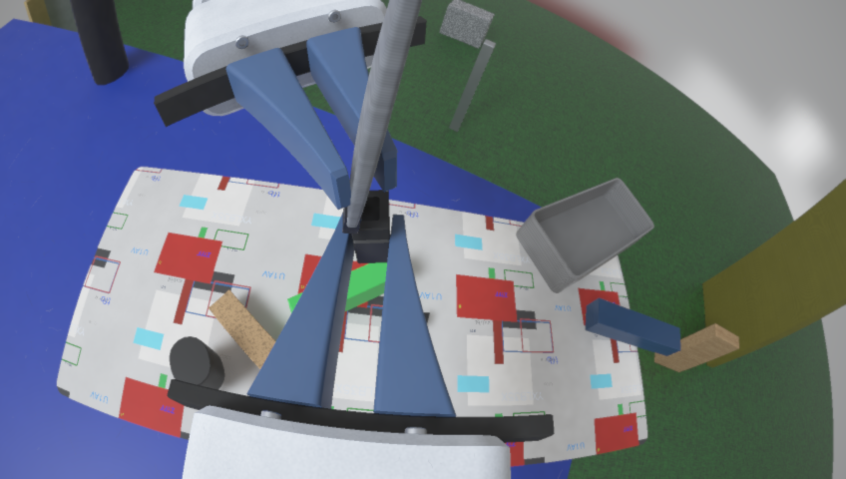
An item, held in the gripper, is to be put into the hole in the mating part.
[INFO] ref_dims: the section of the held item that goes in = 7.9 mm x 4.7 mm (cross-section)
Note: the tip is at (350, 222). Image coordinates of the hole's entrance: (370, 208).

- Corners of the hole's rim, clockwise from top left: (361, 197), (379, 196), (379, 220), (360, 221)
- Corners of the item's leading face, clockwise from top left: (342, 211), (358, 212), (358, 234), (342, 233)
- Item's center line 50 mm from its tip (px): (382, 82)
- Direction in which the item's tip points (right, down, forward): [-0.27, 0.50, 0.82]
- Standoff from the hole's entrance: 1 mm
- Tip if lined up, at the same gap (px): (370, 206)
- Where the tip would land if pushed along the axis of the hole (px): (350, 225)

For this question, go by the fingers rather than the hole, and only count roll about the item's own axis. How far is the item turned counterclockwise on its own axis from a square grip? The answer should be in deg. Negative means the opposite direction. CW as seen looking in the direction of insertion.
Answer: -24

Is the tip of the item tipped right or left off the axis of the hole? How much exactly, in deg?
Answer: Left, 12 deg

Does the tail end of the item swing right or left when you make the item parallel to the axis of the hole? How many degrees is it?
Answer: Left, 12 deg

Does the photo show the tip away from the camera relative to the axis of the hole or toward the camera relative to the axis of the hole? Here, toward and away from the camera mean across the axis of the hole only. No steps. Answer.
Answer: Toward

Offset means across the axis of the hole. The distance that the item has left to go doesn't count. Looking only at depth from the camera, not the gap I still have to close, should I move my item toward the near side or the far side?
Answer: Toward the far side.
